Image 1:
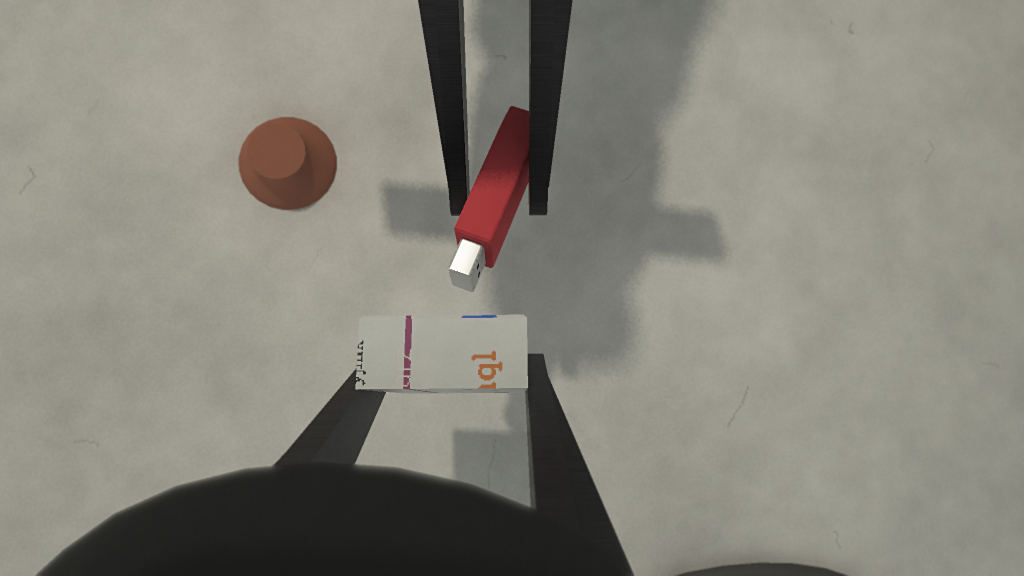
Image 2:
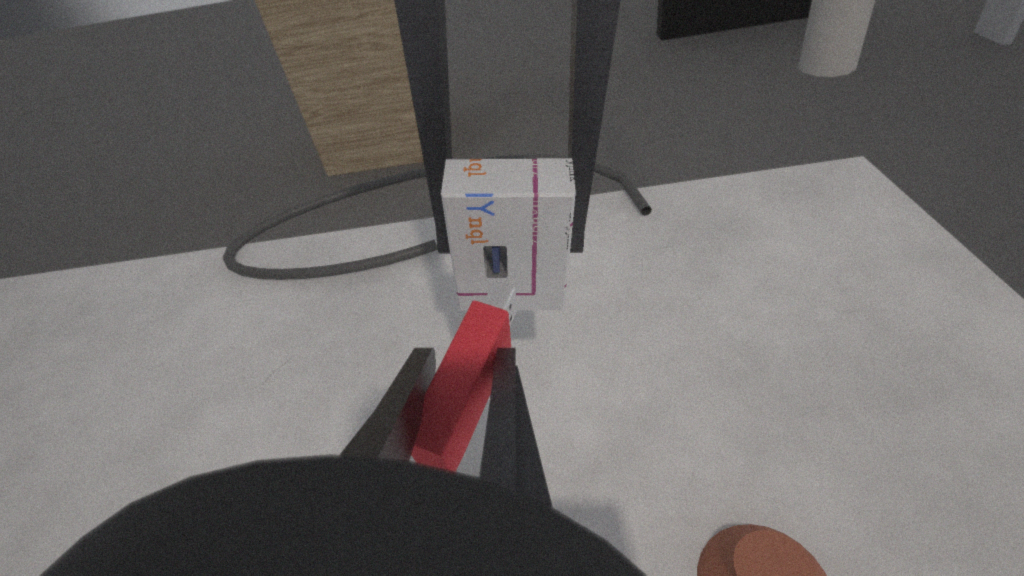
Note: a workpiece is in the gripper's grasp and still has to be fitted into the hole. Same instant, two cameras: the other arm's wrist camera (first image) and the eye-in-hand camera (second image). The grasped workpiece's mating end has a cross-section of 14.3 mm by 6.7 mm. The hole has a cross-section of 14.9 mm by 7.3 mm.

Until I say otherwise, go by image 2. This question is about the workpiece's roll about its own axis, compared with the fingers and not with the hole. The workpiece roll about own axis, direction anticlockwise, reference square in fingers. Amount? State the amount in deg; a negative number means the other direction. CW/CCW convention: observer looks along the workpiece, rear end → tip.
1
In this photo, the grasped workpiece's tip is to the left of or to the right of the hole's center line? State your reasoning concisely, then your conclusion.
Tip at (505, 296), hole at (495, 262)
Gap along the axis ≈ 13.7 mm
Pushed straight in, it lands at (506, 262)
Its miss has a component of 10.8 px to the right
Scale that way ≈ 3.2 px/mm
Offset = 10.8 / 3.2 = 3.4 mm
So: Right
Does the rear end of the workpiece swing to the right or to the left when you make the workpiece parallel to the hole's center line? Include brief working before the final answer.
Tip at (505, 296)
50 mm back along its center line: (431, 455)
If it were straight, that would be at (502, 461)
The difference has a component of 73.0 px to the left
At about 4.13 px/mm, that's 73.0 / 4.13 = 17.7 mm
Its rear end leans asin(17.7 / 50) = 21° that way, so its tip points to the right
So: Right
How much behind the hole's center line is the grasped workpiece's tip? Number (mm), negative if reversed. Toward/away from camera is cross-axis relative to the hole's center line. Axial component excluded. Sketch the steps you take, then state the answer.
Image 2: tip at (505, 296), hole at (495, 262)
Image 1: tip at (460, 281), hole at (472, 330)
Let g be the gap along the axis, d the offset away from image 2's camera, and s the offset to the right in image 2
s ≈ 3.4 mm
In image 2 it looks 10.0 mm out along the axis: 0.74 g + 0.67 d - 0.01 s = 10.0
In image 1 it looks 13.6 mm out along the axis: 0.99 g - 0.13 d - 0.02 s = 13.6
Solving: g = 13.8 mm, d = -0.2 mm
So: -0.2
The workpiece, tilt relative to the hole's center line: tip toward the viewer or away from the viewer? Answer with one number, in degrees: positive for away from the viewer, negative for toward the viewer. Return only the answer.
-7
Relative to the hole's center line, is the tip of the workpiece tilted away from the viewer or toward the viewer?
Toward
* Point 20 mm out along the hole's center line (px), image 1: (473, 259)
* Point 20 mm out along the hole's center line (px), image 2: (493, 313)
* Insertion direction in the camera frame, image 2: [0.01, -0.77, 0.64]
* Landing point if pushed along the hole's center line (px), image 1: (460, 330)
